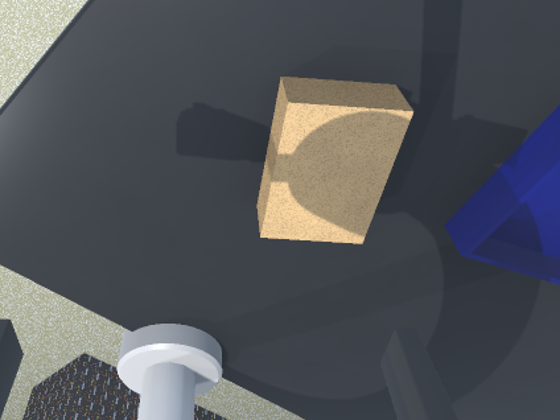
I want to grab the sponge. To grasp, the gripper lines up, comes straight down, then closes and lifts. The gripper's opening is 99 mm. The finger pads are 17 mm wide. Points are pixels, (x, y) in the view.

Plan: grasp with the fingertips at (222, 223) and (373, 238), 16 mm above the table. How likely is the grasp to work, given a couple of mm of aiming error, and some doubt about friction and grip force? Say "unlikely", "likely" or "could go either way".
could go either way
